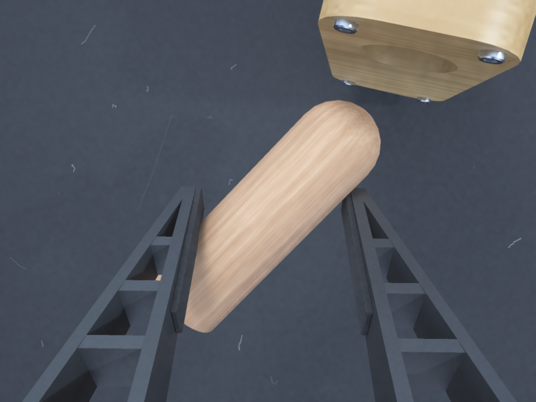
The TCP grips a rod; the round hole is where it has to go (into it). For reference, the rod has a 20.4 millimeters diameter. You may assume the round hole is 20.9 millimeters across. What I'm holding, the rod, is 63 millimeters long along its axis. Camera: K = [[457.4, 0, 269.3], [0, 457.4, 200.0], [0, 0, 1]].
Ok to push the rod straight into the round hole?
Not yet. Tilt the rod's back end 29.5° right and 7.5° away from the camera, pivoting on its tip. Shift the rod 5.2 mm right and 7.3 mm toward the camera. Then slide it straight in.

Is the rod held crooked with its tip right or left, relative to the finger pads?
right

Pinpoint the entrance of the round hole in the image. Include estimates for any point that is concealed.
(406,59)

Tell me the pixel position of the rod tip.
(366,113)

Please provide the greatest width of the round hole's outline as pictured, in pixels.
102 px

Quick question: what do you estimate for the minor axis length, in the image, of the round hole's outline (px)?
20 px

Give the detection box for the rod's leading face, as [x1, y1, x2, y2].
[360, 107, 372, 119]

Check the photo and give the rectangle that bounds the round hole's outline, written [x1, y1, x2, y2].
[357, 44, 457, 72]

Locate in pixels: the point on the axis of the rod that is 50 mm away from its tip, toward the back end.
(219,263)

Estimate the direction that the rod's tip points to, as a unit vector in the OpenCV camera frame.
[0.69, -0.71, -0.11]

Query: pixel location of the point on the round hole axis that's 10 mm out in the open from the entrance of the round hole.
(393,106)

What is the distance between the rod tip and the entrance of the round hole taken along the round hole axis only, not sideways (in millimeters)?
12.1 mm

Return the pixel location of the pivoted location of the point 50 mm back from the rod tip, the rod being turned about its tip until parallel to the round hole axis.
(312,311)

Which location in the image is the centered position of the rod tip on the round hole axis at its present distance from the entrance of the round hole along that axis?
(390,116)

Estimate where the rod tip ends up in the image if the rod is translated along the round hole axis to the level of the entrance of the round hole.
(380,60)
